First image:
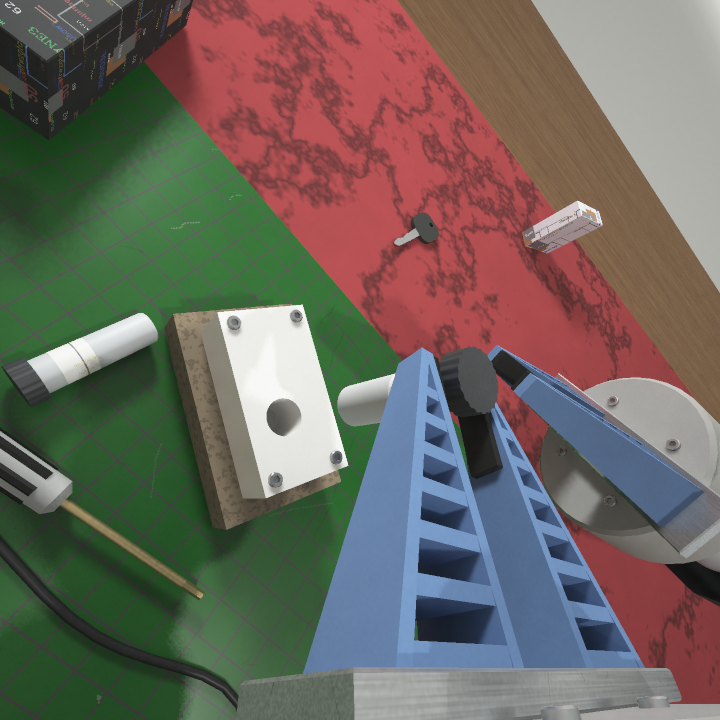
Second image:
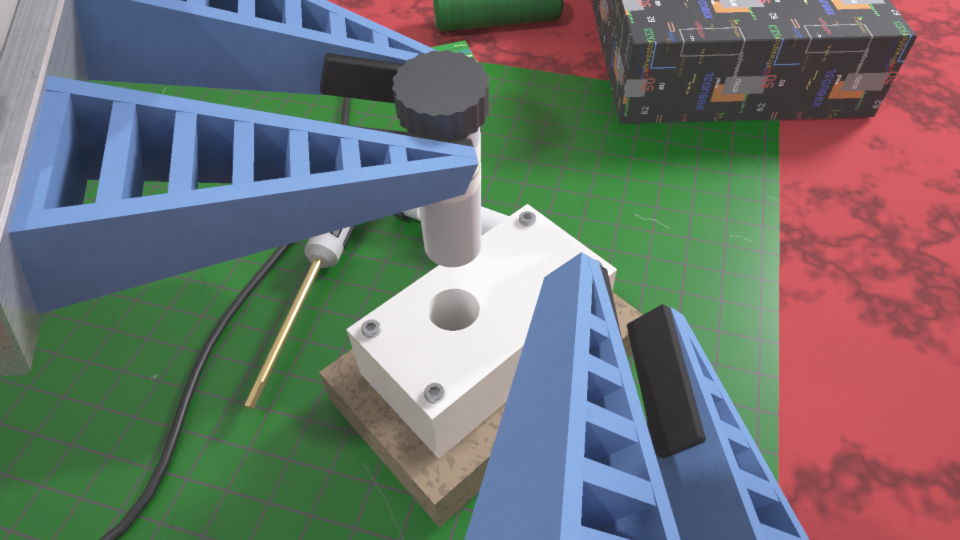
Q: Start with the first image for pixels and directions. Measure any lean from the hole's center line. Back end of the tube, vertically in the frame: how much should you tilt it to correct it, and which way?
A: 4°, up
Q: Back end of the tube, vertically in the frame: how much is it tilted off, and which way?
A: 4°, down
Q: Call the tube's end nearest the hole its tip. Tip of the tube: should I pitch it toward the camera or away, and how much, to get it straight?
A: Away, 5°
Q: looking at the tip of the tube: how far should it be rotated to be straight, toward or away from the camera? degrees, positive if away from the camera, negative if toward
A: +5°
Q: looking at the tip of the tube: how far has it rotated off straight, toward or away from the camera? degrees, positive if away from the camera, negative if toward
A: -5°
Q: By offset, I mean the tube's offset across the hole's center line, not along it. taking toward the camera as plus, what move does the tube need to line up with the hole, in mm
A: +8 mm
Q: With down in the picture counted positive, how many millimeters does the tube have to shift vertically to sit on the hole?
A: -4 mm
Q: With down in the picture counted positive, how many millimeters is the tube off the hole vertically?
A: 4 mm
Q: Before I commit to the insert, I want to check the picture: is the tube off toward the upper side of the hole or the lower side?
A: It's off toward the lower side in the picture.
